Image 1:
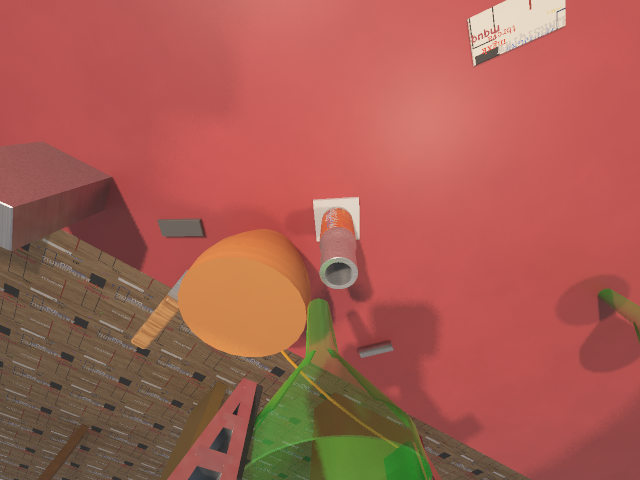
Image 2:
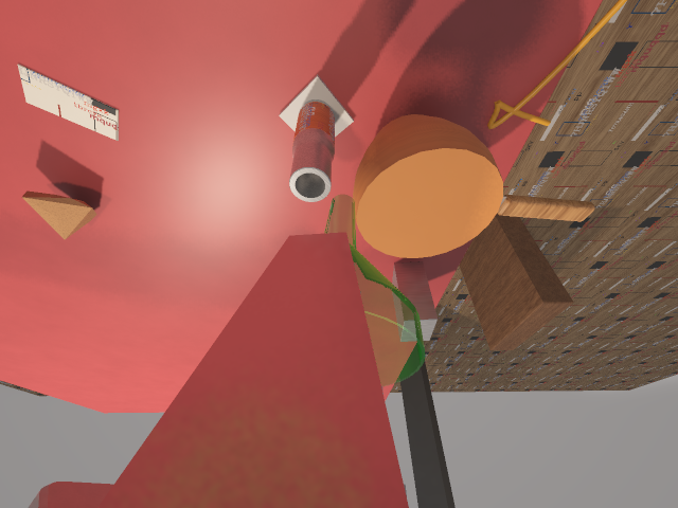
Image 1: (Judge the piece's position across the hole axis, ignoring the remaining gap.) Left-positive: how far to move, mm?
-10.6 mm
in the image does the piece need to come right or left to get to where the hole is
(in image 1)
right
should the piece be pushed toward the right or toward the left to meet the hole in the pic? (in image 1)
toward the right
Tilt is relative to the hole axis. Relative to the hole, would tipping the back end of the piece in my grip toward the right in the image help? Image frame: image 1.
No
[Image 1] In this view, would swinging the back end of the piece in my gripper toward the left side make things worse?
No
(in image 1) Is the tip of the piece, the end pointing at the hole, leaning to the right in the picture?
No
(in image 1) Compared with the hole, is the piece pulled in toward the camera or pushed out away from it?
Pushed out
